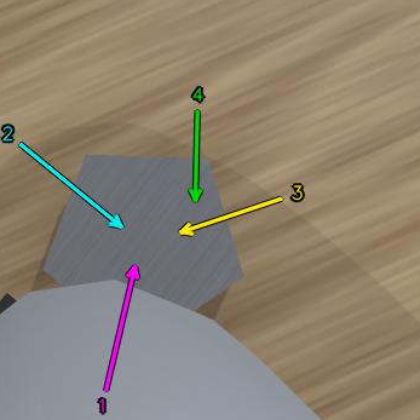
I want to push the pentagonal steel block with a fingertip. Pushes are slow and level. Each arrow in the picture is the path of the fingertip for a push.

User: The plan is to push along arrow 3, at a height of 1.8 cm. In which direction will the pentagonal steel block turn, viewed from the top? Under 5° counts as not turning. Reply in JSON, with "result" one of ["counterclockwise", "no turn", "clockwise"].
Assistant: {"result": "no turn"}
